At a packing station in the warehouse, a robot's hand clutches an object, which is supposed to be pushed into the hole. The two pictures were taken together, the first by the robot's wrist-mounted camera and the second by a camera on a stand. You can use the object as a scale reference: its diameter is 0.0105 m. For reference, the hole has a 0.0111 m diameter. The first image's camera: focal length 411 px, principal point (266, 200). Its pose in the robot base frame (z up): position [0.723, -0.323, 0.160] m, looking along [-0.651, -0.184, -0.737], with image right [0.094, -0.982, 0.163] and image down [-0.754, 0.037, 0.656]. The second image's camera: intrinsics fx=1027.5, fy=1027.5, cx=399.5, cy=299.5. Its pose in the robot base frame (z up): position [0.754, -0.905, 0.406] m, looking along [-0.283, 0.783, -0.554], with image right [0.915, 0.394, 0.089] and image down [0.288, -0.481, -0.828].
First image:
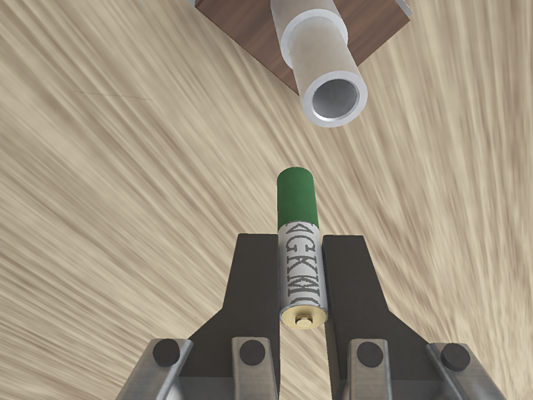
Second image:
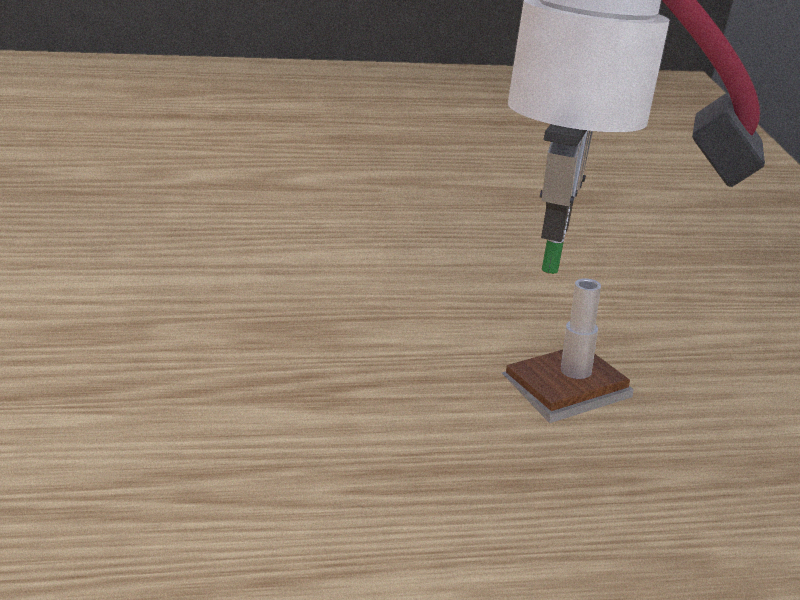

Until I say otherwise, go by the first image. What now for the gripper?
Tilt the object's back end 5 deg right and 4 deg to the far side, pivoting on its tip. Shift the object 15.4 mm right and 22.0 mm to the near side. Then slide it straight in.

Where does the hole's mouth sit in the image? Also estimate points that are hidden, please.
(335, 100)

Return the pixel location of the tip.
(295, 180)

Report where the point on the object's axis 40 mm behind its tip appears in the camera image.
(302, 301)

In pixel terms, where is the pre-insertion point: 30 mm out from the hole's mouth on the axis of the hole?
(366, 186)

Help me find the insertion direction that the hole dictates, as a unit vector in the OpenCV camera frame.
[-0.09, -0.72, 0.69]

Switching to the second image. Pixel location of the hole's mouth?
(588, 284)

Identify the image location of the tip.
(549, 270)

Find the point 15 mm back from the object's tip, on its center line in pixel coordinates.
(553, 248)

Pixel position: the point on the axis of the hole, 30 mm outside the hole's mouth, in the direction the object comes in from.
(594, 240)

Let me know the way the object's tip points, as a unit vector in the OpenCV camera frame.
[-0.11, 0.91, 0.40]

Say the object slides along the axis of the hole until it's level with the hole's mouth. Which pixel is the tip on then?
(549, 271)

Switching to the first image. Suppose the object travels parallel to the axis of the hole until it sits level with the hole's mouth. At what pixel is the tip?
(294, 178)

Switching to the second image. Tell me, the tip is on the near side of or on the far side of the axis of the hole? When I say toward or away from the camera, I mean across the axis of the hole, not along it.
far side

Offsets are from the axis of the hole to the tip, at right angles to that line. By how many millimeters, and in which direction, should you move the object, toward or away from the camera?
11.0 mm toward the camera
